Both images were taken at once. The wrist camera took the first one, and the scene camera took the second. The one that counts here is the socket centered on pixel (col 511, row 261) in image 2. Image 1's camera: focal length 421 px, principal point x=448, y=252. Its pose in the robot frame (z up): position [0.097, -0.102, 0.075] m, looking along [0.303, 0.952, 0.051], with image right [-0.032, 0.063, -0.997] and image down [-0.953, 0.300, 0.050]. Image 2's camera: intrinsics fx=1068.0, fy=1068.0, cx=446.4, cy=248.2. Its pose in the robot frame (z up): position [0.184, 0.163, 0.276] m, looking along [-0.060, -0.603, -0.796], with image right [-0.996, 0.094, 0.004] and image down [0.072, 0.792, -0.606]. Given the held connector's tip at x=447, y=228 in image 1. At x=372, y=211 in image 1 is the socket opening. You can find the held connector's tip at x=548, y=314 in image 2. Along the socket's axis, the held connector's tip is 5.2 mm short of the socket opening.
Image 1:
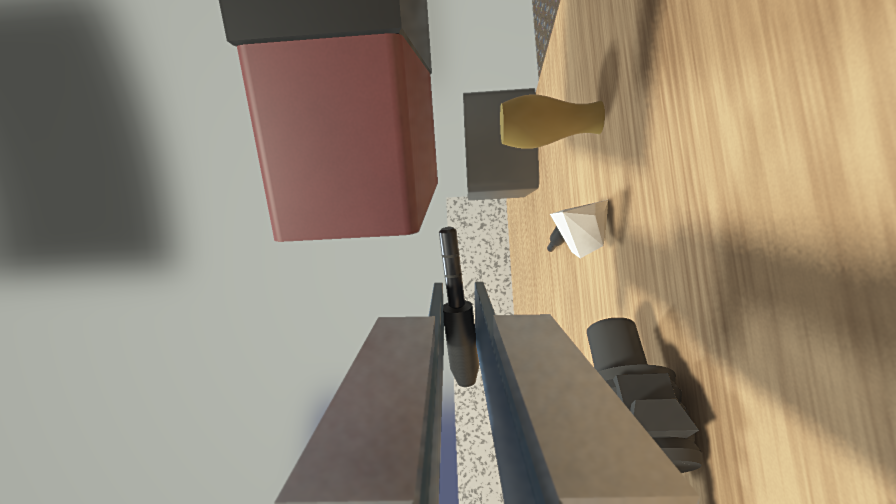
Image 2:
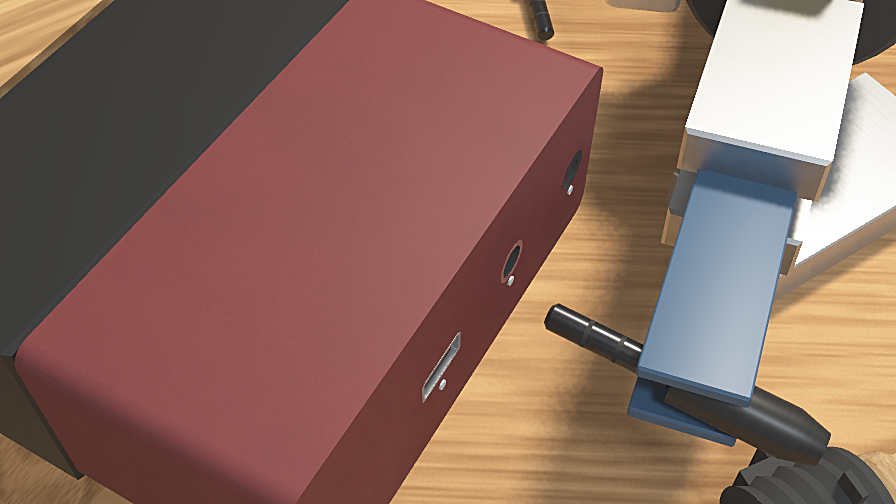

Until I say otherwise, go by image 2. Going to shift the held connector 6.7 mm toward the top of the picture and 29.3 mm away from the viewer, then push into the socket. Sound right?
No. That move goes the wrong way. Swing the held connector's rear end 3 deg toward the viewer, pivoting on its leading end. Move the held connector 6.7 mm toward the top of the picture and 29.3 mm toward the viewer. Then push it straight in.
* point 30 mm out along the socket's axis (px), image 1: x=381, y=286
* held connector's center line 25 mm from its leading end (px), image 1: x=455, y=293
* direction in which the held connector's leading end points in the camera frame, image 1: [-0.12, -0.95, -0.29]
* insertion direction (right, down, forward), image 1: [-0.06, -0.95, -0.30]
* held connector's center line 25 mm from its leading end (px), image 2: x=653, y=366
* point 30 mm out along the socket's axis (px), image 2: x=655, y=326
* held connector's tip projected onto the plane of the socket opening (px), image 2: x=527, y=304
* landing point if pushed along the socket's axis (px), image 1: x=446, y=213
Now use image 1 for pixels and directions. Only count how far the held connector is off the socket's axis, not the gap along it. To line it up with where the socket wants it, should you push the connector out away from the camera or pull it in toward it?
Push out
